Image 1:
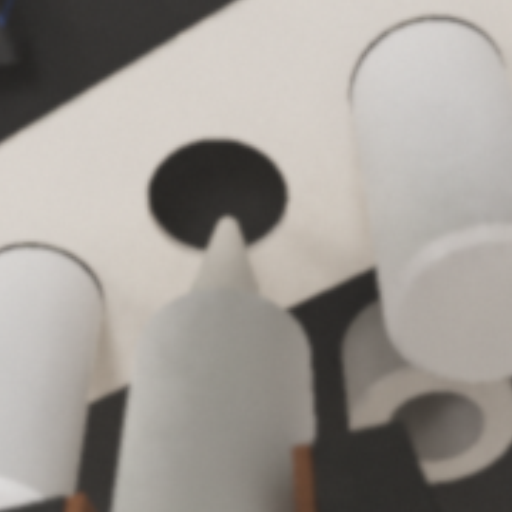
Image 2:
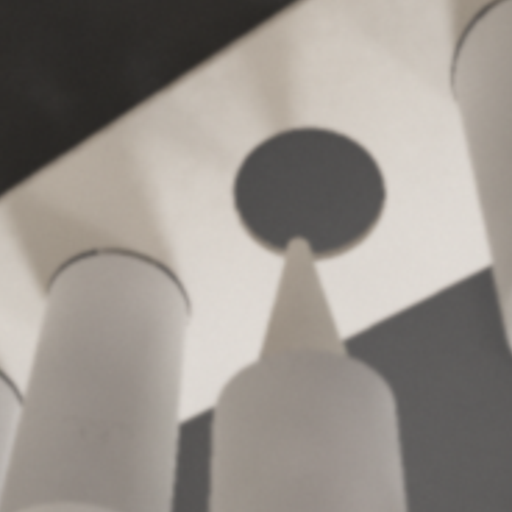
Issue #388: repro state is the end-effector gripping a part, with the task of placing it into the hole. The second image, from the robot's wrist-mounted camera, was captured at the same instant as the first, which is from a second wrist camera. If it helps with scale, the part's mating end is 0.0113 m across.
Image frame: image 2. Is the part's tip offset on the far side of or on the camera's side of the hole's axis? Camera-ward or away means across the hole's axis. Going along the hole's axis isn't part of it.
far side
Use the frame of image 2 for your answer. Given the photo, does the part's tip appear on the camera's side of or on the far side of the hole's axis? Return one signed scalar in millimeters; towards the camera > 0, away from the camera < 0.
-1.4
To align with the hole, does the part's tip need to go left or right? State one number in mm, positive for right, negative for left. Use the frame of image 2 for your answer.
+1.3
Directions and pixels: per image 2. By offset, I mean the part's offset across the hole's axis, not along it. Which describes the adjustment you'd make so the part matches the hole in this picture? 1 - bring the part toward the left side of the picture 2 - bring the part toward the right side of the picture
2
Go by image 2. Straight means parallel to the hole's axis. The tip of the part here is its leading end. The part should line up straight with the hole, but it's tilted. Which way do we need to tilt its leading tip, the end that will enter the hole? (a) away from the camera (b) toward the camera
a
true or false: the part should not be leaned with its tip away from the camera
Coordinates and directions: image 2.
false
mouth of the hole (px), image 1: x=217, y=201
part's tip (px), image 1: x=227, y=226
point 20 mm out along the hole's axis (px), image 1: x=214, y=300
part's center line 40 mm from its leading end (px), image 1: x=218, y=460
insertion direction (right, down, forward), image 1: [0.02, -0.65, 0.76]
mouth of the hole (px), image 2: x=309, y=197
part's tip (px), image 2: x=298, y=246
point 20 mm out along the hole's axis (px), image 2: x=312, y=307
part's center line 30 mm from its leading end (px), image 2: x=305, y=450
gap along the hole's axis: 7.5 mm
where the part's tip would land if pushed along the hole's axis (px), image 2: x=298, y=208
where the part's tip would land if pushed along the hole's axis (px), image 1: x=228, y=191
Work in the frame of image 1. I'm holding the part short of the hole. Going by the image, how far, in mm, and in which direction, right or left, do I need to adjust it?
1.3 mm, left
